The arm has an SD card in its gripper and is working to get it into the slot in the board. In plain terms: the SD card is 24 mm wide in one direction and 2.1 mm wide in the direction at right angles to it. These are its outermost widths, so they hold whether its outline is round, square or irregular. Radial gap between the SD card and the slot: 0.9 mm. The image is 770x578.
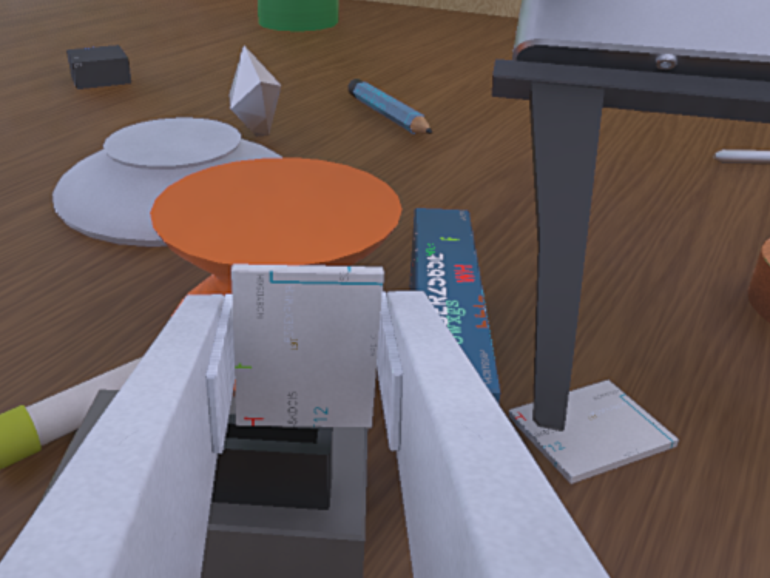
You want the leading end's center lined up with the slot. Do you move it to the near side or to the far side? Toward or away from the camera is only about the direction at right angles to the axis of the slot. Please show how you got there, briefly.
Leading end at [303, 422], slot at [247, 431]
Gap along the axis ≈ 3.1 mm
Pushed straight in, it lands at [304, 436]
Its miss has a component of 7.3 px to the near side
Scale that way ≈ 3.92 px/mm
Offset = 7.3 / 3.92 = 1.9 mm
Final answer: far side
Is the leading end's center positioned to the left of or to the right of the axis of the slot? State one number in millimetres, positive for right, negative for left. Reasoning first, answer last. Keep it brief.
Leading end at [303, 422], slot at [247, 431]
Gap along the axis ≈ 3.1 mm
Pushed straight in, it lands at [304, 436]
Its miss has a component of 56.5 px right
Scale that way ≈ 5.51 px/mm
Offset = 56.5 / 5.51 = 10.3 mm
Final answer: 10.3
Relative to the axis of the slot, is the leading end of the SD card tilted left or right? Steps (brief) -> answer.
Leading end at [303, 422]
30 mm back along its center line: [307, 279]
If it were straight, that would be at [302, 280]
The difference has a component of 5.4 px right
At about 6.24 px/mm, that's 5.4 / 6.24 = 0.9 mm
Its top leans asin(0.9 / 30) = 2° that way, so its leading end points left
Final answer: left
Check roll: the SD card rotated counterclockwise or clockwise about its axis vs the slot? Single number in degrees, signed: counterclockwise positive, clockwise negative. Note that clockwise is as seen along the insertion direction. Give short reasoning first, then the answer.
Across its leading end, its midline runs from [236, 421] to [370, 424]
Matched to the slot, that would run from [237, 417] to [371, 428]
So it's rolled about 5° counterclockwise
Final answer: 5
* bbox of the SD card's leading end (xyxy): [236, 417, 371, 428]
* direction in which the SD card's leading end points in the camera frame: [-0.02, 0.89, 0.46]
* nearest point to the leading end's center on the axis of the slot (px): [246, 418]
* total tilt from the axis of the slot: 2 degrees
